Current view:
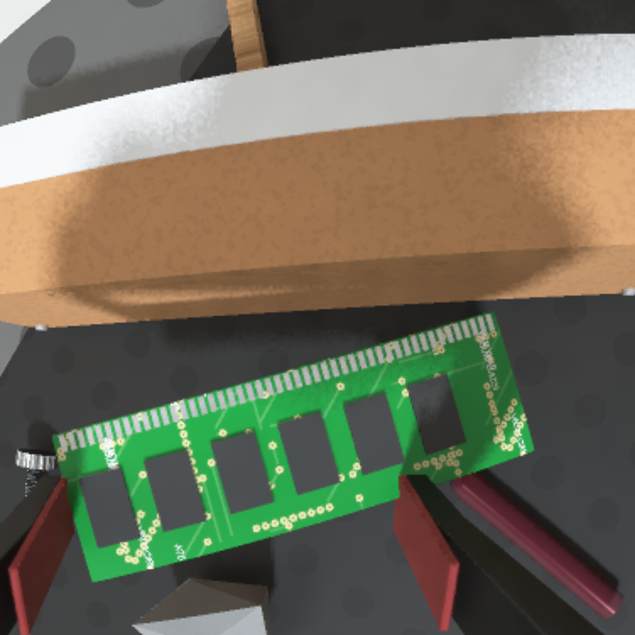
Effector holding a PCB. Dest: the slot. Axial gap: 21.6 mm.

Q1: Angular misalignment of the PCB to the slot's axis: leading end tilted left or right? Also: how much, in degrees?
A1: left, 15°

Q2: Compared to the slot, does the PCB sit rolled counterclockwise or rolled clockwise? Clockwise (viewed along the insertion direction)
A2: clockwise

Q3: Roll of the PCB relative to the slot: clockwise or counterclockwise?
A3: clockwise

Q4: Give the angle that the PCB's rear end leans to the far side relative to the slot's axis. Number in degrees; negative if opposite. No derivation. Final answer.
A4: -1

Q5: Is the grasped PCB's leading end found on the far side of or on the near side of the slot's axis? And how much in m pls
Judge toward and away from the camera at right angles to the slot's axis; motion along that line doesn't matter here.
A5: near side, 0.0087 m
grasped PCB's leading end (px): (279, 373)
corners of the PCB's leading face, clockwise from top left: (62, 432), (483, 313), (481, 314), (64, 432)
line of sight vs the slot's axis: 78°
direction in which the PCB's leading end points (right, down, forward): [-0.27, -0.95, 0.13]
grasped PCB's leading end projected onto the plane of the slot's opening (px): (277, 269)
